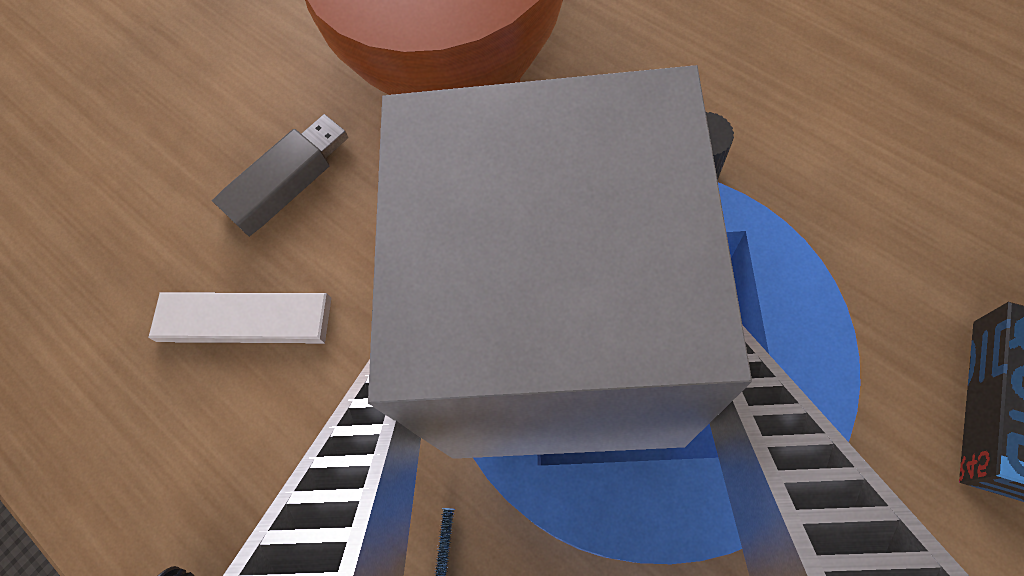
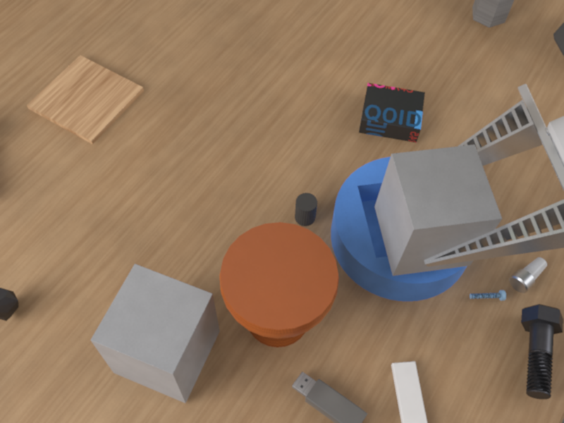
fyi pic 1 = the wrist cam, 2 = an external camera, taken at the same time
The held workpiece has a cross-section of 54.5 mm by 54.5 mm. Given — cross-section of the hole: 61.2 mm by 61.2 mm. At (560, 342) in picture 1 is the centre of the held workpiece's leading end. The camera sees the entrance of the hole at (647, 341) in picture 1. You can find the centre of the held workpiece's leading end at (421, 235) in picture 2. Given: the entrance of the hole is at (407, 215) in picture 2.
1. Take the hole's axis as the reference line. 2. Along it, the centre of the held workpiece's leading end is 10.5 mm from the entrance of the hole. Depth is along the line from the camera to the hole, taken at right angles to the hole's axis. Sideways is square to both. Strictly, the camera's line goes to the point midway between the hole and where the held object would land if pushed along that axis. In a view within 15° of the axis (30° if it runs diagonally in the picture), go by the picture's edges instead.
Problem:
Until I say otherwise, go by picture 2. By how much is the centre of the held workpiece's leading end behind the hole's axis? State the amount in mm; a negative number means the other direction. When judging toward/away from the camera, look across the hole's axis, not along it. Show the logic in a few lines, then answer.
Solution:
Picture 2: leading end at (421, 235), hole at (407, 215)
Picture 1: leading end at (560, 342), hole at (647, 341)
Let g be the gap along the axis, d the offset away from picture 2's camera, and s the offset to the right in picture 2
s ≈ 14.4 mm
In picture 2 it looks -10.0 mm out along the axis: 0.54 g + 0.84 d - 0.02 s = -10.0
In picture 1 it looks -20.1 mm across the axis (right is positive): 0.99 d - 0.15 s = -20.1
Solving: g = 10.2 mm, d = -18.1 mm
=> -18.1
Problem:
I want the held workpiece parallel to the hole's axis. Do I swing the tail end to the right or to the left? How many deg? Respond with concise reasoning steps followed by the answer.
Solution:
Leading end at (421, 235)
50 mm back along its center line: (438, 199)
If it were straight, that would be at (437, 197)
The difference has a component of 1.8 px to the right
At about 1.62 px/mm, that's 1.8 / 1.62 = 1.1 mm
Its tail end leans asin(1.1 / 50) = 1° that way, so its leading end points to the left
=> 1° left
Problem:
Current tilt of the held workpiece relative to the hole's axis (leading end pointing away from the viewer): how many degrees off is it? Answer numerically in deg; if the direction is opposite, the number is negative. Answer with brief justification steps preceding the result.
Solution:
Leading end at (421, 235)
50 mm back along its center line: (438, 199)
If it were straight, that would be at (437, 197)
The difference has a component of 0.7 px toward the viewer
At about 1.3 px/mm, that's 0.7 / 1.3 = 0.5 mm
Its tail end leans asin(0.5 / 50) = 1° that way, so its leading end points away from the viewer
=> +1
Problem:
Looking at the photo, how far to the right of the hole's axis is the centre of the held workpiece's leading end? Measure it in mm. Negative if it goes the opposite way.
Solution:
+14.4
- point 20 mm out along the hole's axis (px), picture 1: (656, 316)
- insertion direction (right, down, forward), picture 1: [0.08, 0.38, 0.92]
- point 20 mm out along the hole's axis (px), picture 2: (412, 201)
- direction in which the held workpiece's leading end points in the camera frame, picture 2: [-0.03, 0.50, 0.87]
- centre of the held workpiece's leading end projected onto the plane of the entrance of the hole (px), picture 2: (418, 242)
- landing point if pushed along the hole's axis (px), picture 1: (560, 354)
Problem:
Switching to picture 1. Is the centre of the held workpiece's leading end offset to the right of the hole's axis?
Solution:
no
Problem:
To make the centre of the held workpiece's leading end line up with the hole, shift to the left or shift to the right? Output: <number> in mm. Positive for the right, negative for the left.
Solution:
+22.0
